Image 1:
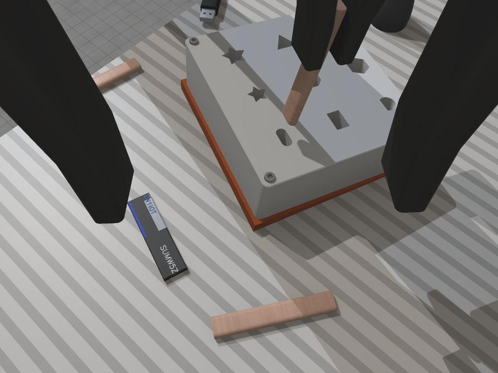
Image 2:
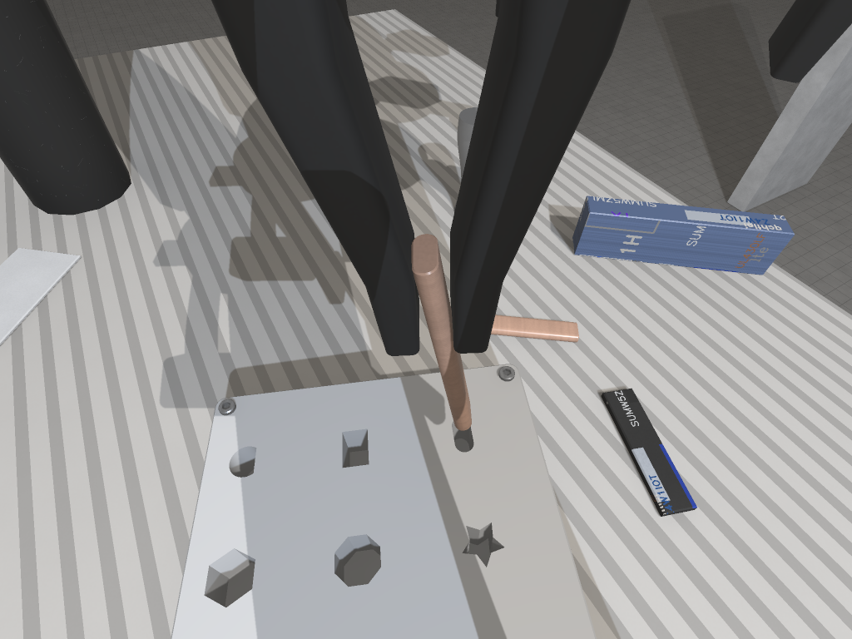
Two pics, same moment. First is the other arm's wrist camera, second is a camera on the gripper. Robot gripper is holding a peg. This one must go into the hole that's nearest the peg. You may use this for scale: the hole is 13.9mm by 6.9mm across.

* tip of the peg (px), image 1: x=289, y=118
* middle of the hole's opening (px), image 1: x=284, y=137
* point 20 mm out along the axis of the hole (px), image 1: x=289, y=116
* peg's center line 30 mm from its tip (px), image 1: x=305, y=79
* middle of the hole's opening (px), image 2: x=462, y=434
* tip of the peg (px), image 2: x=462, y=413
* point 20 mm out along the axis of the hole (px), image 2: x=463, y=406
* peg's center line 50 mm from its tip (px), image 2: x=441, y=323
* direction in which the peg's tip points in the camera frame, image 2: [0.17, 0.61, 0.77]
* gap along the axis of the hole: 17.2 mm
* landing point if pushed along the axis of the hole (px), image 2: x=461, y=436
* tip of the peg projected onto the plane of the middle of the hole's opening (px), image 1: x=284, y=136
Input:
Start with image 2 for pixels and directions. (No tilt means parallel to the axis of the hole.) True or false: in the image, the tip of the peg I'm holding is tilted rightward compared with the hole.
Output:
True
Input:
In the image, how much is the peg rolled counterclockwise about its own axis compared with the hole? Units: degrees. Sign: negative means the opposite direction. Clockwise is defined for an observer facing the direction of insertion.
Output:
-5.7
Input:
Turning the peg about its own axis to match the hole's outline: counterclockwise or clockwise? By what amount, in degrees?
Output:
counterclockwise, 5.7°
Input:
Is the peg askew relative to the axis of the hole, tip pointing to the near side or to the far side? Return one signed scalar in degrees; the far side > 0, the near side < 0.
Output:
+2.2
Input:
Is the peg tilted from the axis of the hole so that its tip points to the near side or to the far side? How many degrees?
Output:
far side, 2.2°
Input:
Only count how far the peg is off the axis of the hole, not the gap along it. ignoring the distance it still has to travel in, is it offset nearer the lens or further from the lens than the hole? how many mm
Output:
nearer the lens, 0.9 mm
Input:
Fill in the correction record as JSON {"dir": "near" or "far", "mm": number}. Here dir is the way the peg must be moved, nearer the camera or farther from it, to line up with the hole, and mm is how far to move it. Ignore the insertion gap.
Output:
{"dir": "far", "mm": 0.9}
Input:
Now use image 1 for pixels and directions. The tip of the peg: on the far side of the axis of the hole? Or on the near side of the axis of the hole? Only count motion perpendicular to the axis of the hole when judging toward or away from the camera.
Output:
far side
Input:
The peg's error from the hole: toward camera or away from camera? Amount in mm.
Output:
Away from camera, 1.0 mm.
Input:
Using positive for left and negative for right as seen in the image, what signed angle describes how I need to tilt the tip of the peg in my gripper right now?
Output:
-5.3°
